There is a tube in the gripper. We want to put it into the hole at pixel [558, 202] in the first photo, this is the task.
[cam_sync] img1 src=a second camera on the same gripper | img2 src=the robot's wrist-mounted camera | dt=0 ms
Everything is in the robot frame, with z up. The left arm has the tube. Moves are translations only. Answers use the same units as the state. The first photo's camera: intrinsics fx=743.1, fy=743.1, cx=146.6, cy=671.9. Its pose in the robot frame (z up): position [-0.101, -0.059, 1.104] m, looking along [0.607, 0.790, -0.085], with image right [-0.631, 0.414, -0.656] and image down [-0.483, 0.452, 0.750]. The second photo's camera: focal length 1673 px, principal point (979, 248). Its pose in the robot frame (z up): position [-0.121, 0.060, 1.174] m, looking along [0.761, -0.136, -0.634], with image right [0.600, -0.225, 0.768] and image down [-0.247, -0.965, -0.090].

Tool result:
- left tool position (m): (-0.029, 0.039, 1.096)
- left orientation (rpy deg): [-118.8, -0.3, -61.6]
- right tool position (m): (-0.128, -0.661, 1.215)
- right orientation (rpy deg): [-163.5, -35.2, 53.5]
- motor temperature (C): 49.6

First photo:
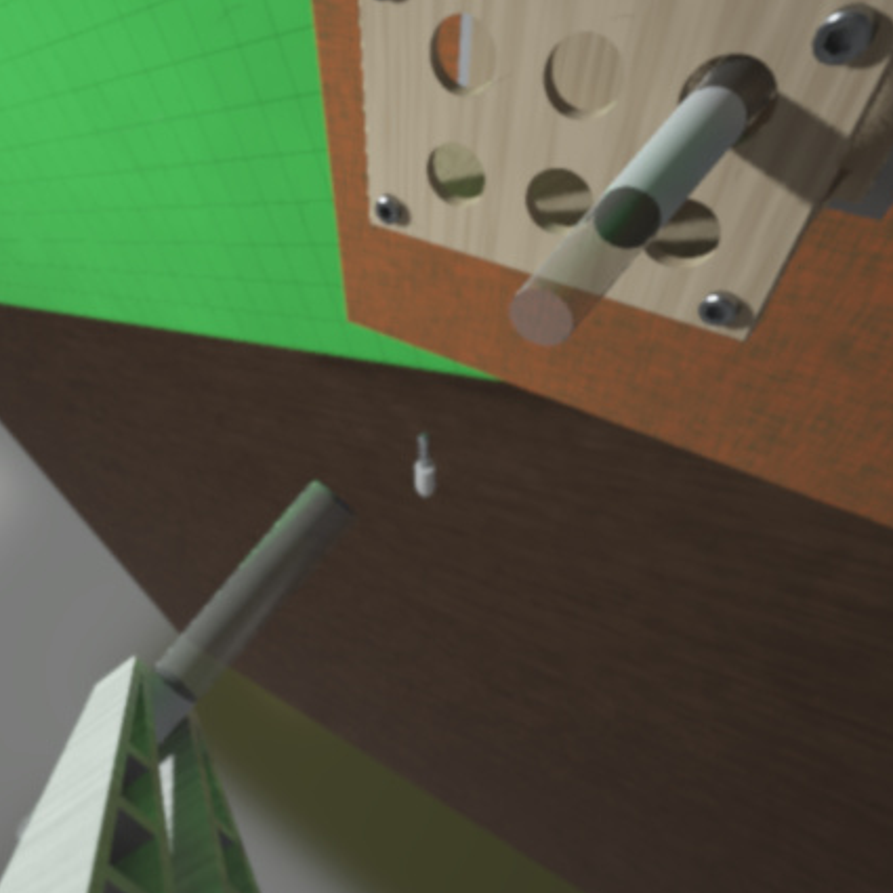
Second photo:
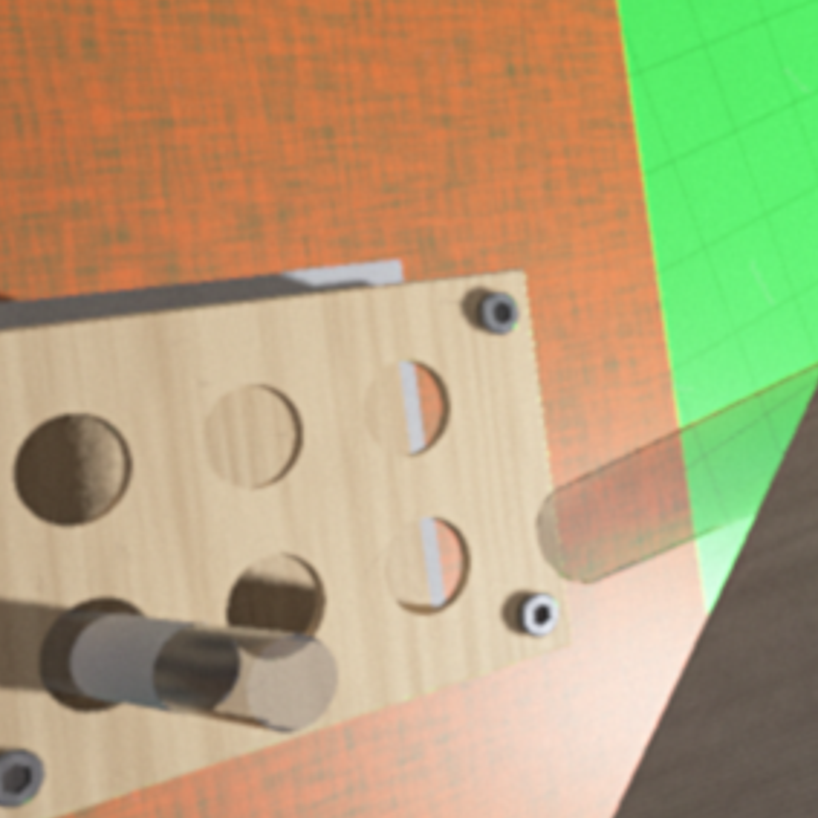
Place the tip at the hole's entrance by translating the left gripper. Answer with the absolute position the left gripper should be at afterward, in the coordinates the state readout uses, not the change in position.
(-0.019, 0.046, 1.027)

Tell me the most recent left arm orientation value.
[-118.8, -0.3, -61.6]
